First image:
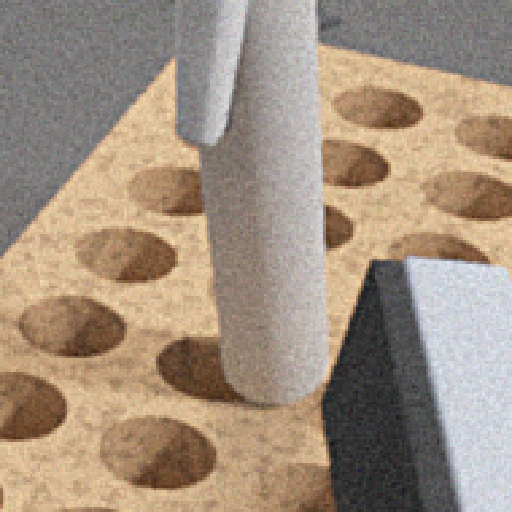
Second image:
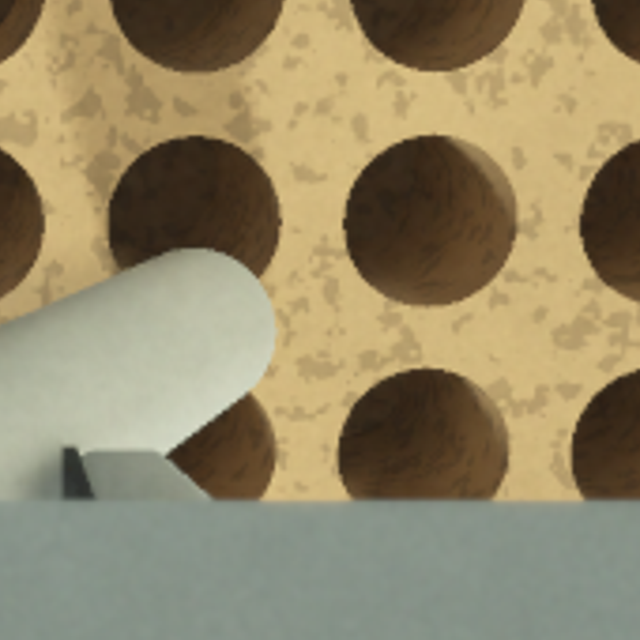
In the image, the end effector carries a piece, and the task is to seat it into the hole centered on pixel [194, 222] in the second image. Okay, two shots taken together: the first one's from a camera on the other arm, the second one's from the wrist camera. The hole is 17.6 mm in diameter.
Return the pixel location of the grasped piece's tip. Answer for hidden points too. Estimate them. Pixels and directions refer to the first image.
(275, 363)
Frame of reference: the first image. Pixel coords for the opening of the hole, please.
(211, 367)
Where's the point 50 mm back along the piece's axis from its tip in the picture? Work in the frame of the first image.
(259, 161)
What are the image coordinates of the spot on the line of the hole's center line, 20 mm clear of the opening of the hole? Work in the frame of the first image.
(225, 261)
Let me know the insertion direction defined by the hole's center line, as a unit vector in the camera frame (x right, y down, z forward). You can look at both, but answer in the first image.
[0.00, 0.83, 0.56]
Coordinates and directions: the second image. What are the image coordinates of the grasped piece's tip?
(198, 326)
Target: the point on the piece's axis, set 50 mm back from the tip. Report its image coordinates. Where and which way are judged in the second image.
(30, 424)
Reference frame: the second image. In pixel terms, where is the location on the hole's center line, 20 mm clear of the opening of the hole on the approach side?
(225, 254)
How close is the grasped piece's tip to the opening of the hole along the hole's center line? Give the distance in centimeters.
0.43 cm
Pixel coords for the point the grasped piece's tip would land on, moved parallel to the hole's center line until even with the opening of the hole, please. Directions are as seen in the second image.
(192, 318)
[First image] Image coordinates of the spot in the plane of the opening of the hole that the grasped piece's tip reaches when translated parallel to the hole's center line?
(271, 385)
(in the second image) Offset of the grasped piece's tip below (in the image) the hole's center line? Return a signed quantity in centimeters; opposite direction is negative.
0.98
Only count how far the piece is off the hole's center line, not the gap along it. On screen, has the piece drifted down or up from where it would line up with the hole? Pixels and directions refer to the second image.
Down
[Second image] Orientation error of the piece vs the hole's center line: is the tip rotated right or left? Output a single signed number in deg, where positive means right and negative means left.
23
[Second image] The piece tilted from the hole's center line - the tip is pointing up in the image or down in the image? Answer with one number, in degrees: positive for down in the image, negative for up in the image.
1
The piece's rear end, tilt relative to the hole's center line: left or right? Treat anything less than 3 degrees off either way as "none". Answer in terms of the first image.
Left
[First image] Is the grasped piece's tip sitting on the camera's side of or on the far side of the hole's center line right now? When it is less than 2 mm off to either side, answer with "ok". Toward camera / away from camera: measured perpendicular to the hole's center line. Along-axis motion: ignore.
Camera's side
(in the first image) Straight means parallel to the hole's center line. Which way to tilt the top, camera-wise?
Away from the camera.
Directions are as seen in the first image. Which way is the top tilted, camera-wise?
Toward the camera.
